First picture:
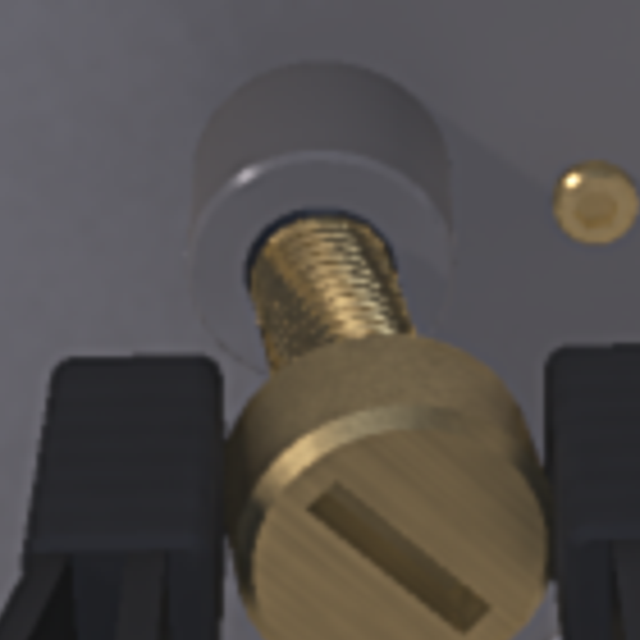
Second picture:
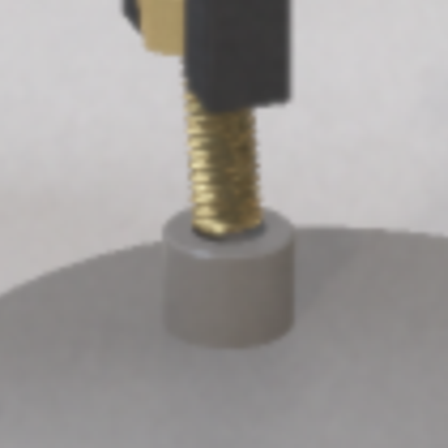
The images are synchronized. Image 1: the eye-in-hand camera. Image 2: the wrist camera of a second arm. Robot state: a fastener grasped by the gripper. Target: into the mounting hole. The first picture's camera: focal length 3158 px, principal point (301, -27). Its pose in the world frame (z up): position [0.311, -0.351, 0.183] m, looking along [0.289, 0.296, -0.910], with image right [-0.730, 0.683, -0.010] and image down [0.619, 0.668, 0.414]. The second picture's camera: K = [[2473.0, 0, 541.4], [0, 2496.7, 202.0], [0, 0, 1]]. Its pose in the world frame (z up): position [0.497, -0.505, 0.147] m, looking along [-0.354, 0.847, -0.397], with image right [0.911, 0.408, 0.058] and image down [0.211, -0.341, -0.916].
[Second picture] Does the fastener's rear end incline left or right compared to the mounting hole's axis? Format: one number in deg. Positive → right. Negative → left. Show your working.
Tip at (228, 222)
10 mm back along its center line: (221, 134)
If it were straight, that would be at (228, 137)
The difference has a component of 7.5 px left
At about 9.26 px/mm, that's 7.5 / 9.26 = 0.8 mm
Its rear end leans asin(0.8 / 10) = 5° that way, so its tip points right
Answer: -5
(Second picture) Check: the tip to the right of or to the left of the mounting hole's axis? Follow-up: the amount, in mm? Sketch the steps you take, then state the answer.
Tip at (228, 222), mounting hole at (229, 227)
Gap along the axis ≈ 0.7 mm
Pushed straight in, it lands at (228, 227)
Its miss has a component of 1.1 px left
Scale that way ≈ 9.13 px/mm
Offset = 1.1 / 9.13 = 0.1 mm
Answer: 0.1 mm left
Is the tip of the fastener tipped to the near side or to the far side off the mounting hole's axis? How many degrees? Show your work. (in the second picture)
Tip at (228, 222)
10 mm back along its center line: (221, 134)
If it were straight, that would be at (228, 137)
The difference has a component of 4.0 px to the far side
At about 3.5 px/mm, that's 4.0 / 3.5 = 1.1 mm
Its rear end leans asin(1.1 / 10) = 6° that way, so its tip points to the near side
Answer: 6° to the near side
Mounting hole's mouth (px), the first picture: (320, 274)
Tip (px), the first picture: (321, 278)
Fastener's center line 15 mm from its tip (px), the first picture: (360, 416)
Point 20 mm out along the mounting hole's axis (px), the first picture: (318, 481)
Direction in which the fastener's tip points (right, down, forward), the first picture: [-0.12, -0.37, 0.92]
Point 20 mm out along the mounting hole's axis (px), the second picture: (230, 55)
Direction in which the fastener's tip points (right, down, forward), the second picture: [0.04, 0.95, 0.30]
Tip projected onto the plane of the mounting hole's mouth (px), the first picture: (321, 272)
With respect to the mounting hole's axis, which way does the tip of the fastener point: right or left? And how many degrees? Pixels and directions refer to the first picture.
8° left
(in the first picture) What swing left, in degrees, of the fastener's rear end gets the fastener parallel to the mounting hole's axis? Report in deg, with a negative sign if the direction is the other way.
+8
